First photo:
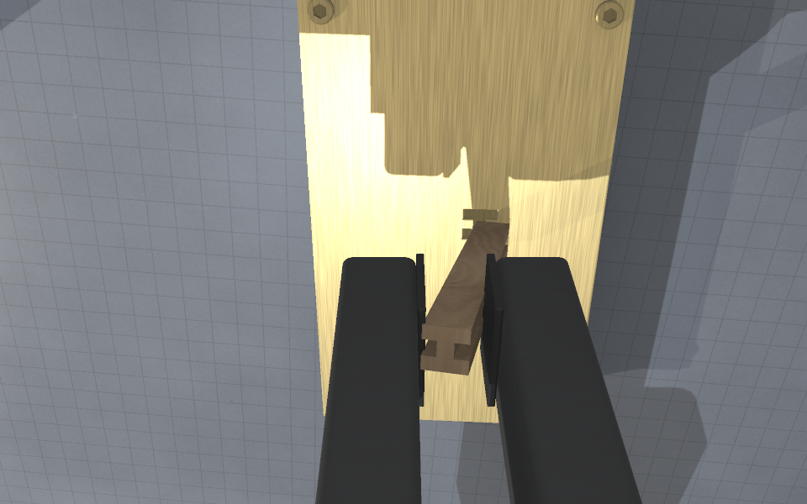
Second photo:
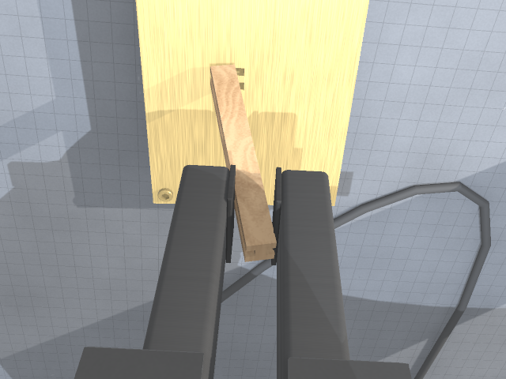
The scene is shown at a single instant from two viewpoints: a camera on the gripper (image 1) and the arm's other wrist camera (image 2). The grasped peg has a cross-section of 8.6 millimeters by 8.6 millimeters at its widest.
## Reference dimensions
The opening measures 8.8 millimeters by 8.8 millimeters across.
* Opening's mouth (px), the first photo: (479, 224)
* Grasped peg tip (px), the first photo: (492, 237)
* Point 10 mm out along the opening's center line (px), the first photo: (480, 243)
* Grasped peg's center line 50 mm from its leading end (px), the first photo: (465, 302)
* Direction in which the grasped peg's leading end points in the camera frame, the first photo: [0.22, -0.28, 0.94]
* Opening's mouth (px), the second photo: (231, 79)
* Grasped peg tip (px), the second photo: (222, 74)
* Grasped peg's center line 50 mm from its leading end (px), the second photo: (246, 185)
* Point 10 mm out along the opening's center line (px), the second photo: (231, 93)
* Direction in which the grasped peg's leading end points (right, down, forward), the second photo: [-0.18, -0.79, 0.59]
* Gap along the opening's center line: 1.8 mm
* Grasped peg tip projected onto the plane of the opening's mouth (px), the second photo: (222, 72)
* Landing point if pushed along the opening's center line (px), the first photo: (491, 234)
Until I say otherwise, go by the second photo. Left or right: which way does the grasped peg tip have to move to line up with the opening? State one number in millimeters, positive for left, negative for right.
-3.4
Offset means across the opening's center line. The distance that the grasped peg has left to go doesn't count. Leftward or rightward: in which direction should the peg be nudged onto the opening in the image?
Rightward
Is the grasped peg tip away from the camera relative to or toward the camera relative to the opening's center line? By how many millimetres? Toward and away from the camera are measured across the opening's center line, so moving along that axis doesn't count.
Toward, 2.8 mm
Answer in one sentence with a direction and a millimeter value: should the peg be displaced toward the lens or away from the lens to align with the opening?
It should be displaced 2.8 mm away from the lens.
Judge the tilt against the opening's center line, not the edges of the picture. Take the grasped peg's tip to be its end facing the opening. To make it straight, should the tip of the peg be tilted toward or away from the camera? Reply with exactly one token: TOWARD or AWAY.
AWAY
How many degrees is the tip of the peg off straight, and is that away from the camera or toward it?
13°, toward the camera
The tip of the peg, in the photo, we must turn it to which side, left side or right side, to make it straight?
right
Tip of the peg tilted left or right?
Left
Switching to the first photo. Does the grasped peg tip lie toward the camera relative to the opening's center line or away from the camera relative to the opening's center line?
Away
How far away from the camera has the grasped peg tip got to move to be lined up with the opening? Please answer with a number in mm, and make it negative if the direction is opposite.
-3.2
